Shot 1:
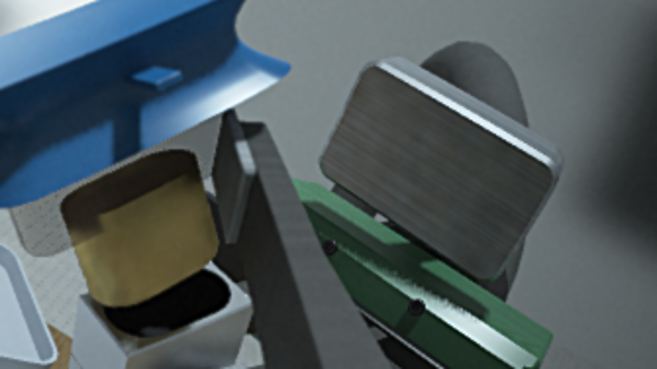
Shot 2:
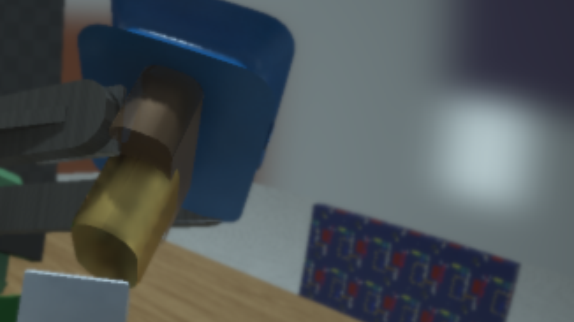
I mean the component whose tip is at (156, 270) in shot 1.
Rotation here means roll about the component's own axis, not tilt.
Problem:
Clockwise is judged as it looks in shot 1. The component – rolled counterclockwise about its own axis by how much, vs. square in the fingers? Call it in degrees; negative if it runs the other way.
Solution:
26

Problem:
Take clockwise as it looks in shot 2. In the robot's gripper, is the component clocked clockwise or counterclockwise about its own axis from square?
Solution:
clockwise

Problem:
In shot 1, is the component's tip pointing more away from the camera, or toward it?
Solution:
away

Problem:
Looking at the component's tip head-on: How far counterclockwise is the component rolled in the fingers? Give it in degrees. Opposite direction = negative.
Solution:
-26
